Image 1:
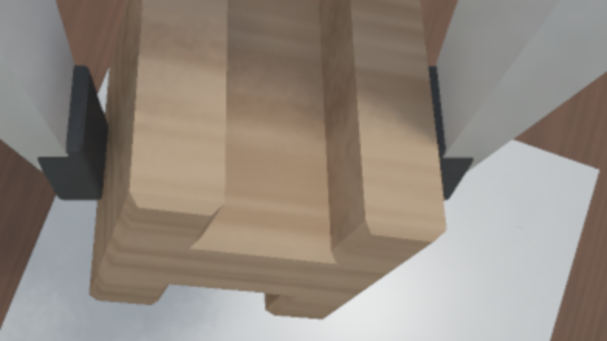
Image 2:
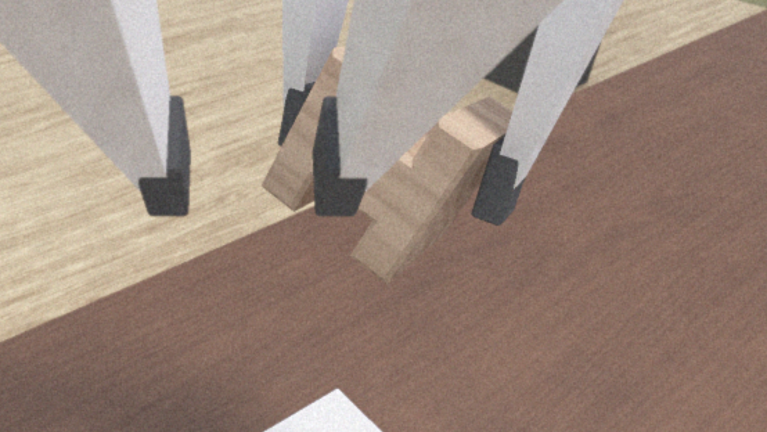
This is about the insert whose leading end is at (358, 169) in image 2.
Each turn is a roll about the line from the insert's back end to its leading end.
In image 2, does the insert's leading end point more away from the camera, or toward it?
toward
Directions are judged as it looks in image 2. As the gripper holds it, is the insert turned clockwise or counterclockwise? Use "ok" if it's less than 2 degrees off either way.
clockwise
